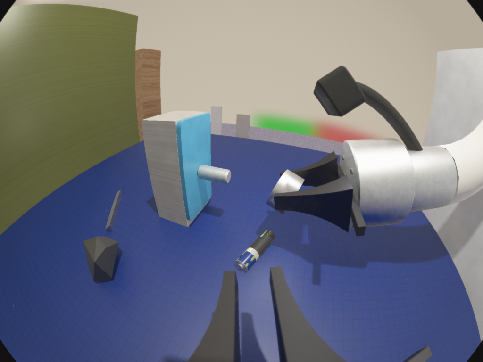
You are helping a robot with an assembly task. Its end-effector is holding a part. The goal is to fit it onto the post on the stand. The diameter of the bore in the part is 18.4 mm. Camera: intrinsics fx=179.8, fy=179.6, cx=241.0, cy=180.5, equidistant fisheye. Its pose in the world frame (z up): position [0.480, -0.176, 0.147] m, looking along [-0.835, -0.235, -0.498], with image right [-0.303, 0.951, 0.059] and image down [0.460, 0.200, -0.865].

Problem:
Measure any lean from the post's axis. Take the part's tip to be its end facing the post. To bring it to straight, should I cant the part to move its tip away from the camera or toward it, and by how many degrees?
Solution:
Tip toward the camera, 4°

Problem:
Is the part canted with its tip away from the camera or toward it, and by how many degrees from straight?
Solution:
Tip away from the camera, 4°

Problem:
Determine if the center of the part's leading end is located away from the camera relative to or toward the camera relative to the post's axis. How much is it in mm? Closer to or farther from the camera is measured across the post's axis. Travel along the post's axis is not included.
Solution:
Unclear from this view: somewhere between 10.0 mm toward and 5.0 mm away. A closer look or another angle would help.

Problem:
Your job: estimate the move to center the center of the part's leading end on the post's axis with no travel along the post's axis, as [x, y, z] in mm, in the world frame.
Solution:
[1.2, 0.0, 0.0]

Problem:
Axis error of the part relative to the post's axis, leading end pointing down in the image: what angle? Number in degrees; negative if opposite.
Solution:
-20

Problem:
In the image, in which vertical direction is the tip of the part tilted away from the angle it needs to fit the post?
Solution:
Up

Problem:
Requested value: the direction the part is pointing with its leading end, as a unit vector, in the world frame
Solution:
[-0.23, -0.94, 0.26]

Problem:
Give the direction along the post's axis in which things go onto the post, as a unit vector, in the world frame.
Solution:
[0.00, -1.00, 0.00]
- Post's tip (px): (228, 177)
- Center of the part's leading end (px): (277, 186)
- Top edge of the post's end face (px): (230, 171)
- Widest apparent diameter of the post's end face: 12 px
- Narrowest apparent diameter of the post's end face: 4 px
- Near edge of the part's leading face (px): (275, 185)
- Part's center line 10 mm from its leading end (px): (285, 192)
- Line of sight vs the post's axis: 72°
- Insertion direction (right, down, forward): [-0.95, -0.20, 0.23]
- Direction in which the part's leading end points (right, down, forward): [-0.81, -0.52, 0.28]
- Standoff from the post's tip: 49.4 mm
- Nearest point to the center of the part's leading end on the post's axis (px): (277, 187)
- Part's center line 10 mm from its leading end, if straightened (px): (287, 188)
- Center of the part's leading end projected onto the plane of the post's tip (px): (229, 176)
